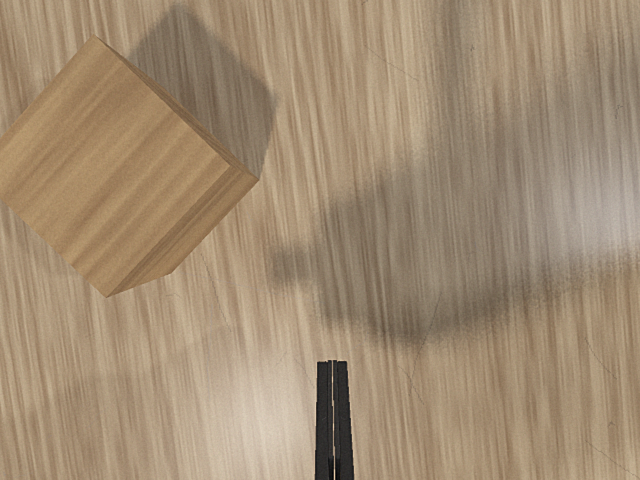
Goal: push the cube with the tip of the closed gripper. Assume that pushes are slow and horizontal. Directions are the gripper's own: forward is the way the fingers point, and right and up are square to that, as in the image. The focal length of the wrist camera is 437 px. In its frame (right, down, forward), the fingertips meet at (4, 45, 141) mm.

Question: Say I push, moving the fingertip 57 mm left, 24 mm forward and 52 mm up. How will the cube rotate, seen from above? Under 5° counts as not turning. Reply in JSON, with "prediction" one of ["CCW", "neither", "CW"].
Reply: {"prediction": "neither"}

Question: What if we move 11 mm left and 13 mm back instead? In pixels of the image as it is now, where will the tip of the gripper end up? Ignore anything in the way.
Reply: (296, 413)
